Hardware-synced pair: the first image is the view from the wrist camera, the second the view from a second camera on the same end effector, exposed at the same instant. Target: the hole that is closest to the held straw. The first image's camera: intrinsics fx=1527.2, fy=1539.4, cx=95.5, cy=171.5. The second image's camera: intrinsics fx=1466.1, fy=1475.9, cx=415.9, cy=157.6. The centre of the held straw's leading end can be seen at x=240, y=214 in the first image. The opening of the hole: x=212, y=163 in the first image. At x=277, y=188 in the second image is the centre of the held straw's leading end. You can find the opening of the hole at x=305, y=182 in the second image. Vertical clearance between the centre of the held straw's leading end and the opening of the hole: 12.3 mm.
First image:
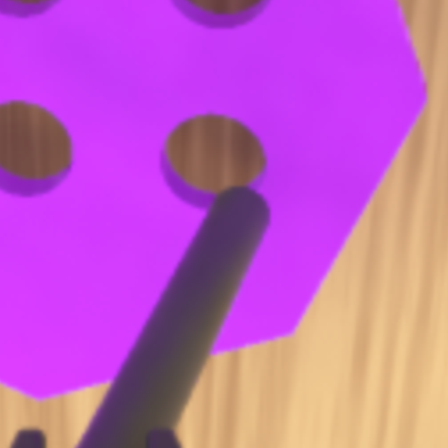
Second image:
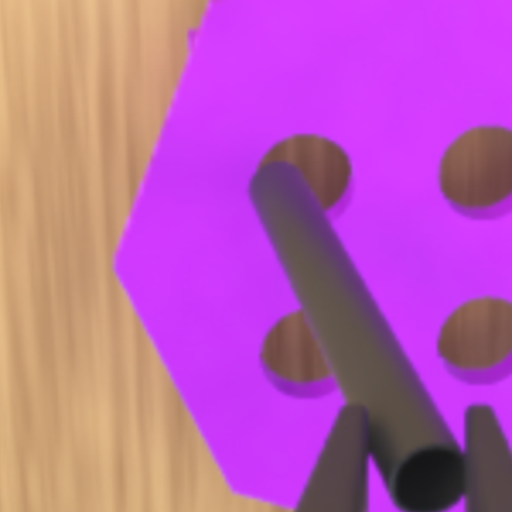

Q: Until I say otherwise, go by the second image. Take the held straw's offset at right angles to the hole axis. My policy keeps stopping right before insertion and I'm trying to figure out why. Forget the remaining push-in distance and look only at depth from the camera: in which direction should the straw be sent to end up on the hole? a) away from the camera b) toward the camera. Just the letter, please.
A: a
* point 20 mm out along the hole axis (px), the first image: x=201, y=215
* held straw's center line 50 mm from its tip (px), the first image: x=171, y=350
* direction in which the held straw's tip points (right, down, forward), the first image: [0.28, -0.36, 0.89]
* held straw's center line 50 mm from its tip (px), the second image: x=343, y=315
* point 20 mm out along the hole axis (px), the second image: x=316, y=218
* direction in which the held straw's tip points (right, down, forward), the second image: [-0.28, -0.35, 0.89]
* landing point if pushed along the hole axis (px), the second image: x=272, y=168
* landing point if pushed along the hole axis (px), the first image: x=246, y=182
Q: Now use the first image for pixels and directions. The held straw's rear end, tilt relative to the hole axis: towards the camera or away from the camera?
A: towards
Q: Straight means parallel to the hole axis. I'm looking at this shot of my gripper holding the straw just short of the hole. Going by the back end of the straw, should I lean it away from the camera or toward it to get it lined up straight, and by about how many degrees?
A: Away from the camera, 3.0°
